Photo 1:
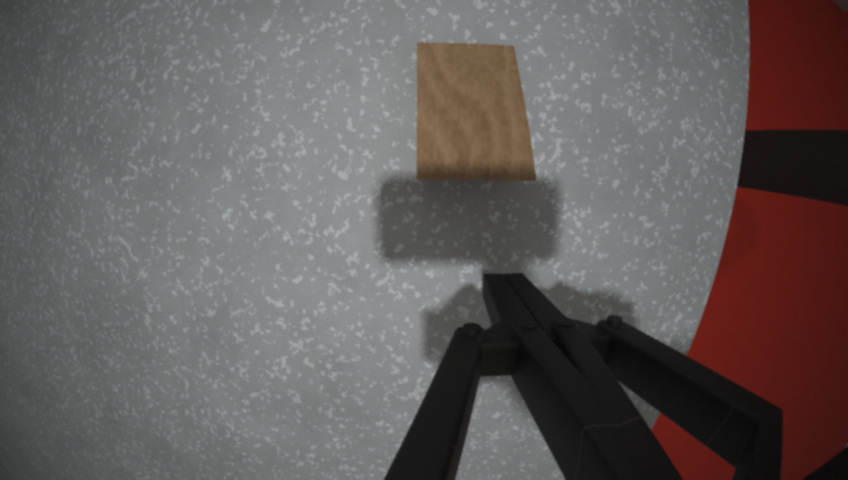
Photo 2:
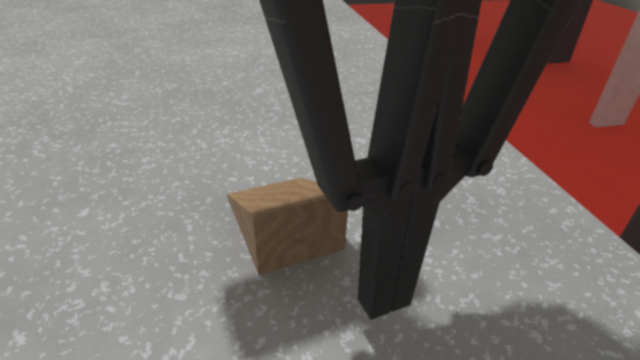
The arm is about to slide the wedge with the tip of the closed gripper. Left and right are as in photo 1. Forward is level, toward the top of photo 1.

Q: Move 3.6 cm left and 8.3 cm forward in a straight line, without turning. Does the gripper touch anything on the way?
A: Yes.
